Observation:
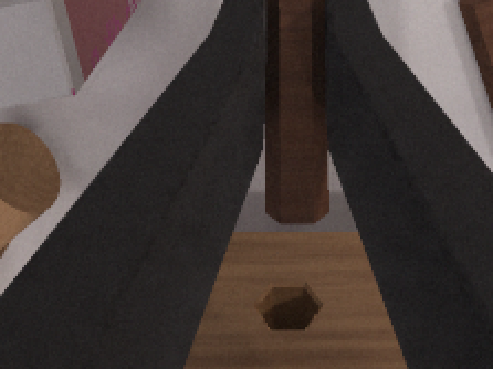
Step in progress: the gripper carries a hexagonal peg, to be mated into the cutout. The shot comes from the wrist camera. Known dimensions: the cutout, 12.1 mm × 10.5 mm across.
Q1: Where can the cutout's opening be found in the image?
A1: (288, 304)
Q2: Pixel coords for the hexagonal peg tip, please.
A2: (297, 212)
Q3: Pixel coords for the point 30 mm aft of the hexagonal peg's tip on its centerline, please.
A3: (295, 47)
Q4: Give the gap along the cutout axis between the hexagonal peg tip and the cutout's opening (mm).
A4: 19.9 mm
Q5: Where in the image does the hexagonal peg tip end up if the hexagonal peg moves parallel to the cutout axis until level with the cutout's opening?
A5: (297, 309)
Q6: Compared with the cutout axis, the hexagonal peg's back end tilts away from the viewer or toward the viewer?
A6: Away
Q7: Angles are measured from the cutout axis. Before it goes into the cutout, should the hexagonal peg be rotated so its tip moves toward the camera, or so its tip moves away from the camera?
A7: It should be rotated so its tip moves away from the camera.
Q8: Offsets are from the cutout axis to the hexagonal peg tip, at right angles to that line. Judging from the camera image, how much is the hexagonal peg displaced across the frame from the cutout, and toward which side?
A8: 1.8 mm toward the right
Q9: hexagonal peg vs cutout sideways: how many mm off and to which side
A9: 1.8 mm, right
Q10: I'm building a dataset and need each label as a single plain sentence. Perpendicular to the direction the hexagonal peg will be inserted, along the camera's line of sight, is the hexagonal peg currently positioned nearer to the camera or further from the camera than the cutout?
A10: It is positioned nearer to the camera.
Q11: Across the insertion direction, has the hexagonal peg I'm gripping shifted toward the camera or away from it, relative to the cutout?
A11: It has shifted toward the camera.
